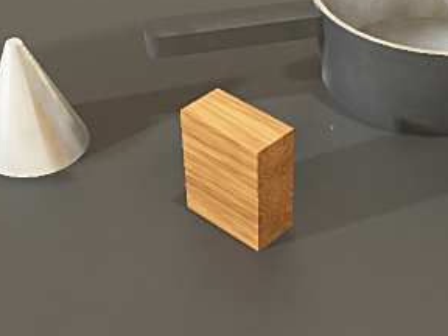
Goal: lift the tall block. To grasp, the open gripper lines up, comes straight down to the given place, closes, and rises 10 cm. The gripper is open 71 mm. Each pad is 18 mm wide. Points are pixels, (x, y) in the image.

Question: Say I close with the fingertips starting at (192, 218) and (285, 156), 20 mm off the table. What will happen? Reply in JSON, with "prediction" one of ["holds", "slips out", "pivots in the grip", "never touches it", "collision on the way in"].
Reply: {"prediction": "holds"}
